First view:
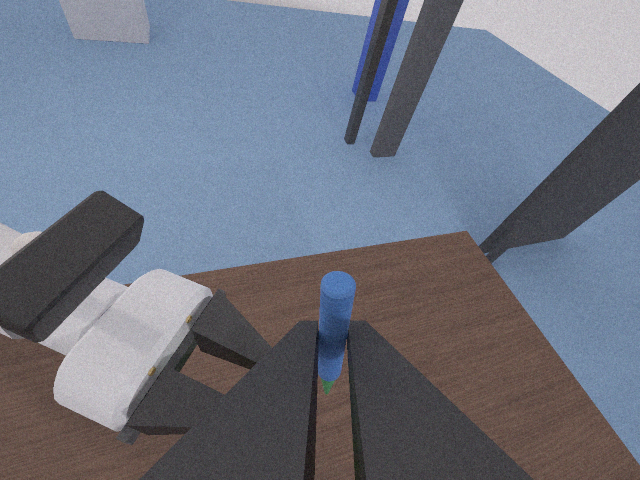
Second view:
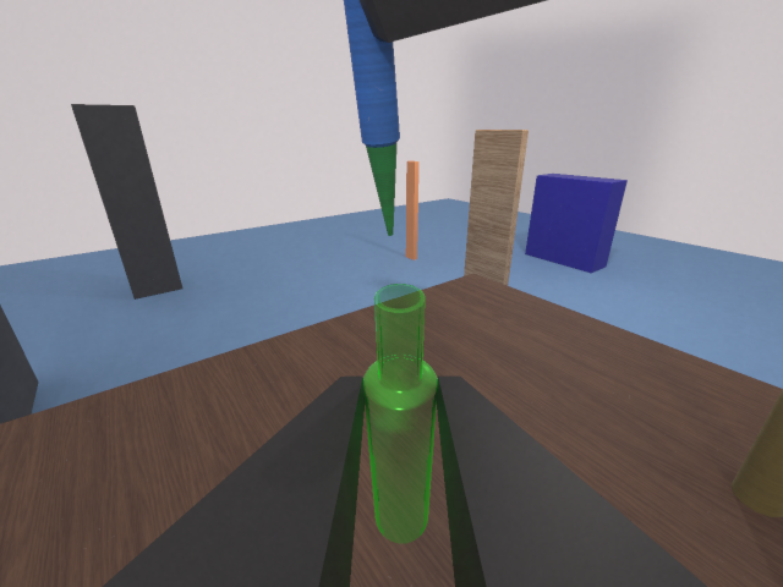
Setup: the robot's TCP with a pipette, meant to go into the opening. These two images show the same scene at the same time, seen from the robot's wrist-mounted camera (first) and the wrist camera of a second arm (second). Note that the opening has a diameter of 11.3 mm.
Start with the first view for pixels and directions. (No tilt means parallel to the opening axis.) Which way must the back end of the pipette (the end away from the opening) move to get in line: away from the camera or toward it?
Toward it

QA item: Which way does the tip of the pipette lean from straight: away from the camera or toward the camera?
The tip leans 4° toward the camera.

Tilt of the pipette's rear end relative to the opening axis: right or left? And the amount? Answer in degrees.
1° right

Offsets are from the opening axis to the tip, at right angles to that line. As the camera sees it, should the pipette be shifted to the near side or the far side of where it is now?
the far side

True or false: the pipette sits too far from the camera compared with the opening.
False
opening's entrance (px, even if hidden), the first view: (277, 382)
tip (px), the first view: (326, 392)
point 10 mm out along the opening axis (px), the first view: (275, 376)
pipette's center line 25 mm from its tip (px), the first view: (328, 372)
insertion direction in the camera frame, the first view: [-0.02, 0.67, 0.74]
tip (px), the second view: (390, 234)
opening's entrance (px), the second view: (399, 296)
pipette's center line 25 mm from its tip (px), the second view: (382, 154)
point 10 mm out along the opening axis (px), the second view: (399, 263)
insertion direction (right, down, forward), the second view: [0.02, 0.83, 0.56]
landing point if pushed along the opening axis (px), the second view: (390, 250)
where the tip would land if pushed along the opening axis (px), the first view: (326, 396)
